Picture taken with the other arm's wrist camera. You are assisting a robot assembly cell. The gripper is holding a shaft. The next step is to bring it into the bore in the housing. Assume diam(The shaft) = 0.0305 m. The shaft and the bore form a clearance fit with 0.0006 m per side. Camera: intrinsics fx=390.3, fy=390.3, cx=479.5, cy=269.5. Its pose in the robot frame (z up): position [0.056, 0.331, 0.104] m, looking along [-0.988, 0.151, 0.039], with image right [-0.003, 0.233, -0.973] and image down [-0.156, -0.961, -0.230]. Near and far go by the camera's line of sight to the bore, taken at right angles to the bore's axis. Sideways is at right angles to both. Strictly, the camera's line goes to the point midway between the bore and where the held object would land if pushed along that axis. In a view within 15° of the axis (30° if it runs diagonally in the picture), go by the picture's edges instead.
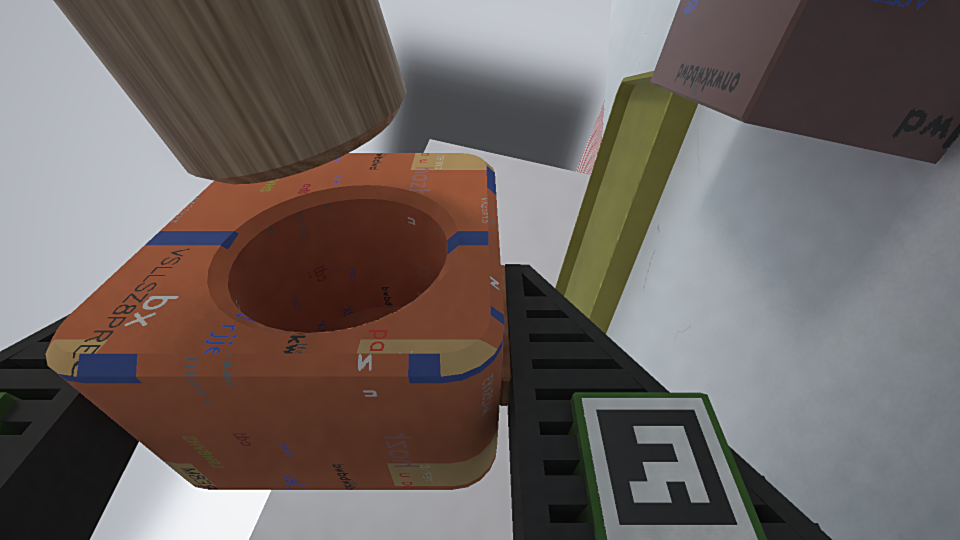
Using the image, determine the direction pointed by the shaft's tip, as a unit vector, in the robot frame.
[-0.77, -0.55, -0.33]
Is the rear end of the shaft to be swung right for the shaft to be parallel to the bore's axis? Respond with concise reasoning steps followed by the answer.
Tip at [306, 133]
10 mm back along its center line: [266, 56]
If it were straight, that would be at [283, 54]
The difference has a component of 16.8 px left
At about 8.72 px/mm, that's 16.8 / 8.72 = 1.9 mm
Its rear end leans asin(1.9 / 10) = 11° that way, so its tip points right
=> yes
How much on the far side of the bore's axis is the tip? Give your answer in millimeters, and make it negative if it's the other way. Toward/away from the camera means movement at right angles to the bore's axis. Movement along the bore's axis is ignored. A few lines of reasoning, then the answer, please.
Tip at [306, 133], bore at [340, 242]
Gap along the axis ≈ 13.6 mm
Pushed straight in, it lands at [330, 215]
Its miss has a component of 28.4 px away from the camera
Scale that way ≈ 3.48 px/mm
Offset = 28.4 / 3.48 = 8.2 mm
=> +8.2
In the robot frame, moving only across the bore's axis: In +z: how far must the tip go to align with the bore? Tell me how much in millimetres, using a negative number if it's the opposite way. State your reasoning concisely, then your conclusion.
Move right ≈ 0.3 mm, along [-0.27, 0.52, -0.81]
Move away from the camera ≈ -8.2 mm, along [-0.59, 0.58, 0.56]
z: 0.3 × -0.81 + -8.2 × 0.56 = -4.8 mm
=> -4.8
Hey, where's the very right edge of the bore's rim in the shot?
[440, 218]
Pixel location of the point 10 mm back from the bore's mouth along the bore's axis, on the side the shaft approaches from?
[323, 182]
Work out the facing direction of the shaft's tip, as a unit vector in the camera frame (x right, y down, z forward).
[0.20, 0.72, 0.66]
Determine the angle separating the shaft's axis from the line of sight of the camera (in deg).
74°
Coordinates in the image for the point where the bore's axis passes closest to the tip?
[315, 156]
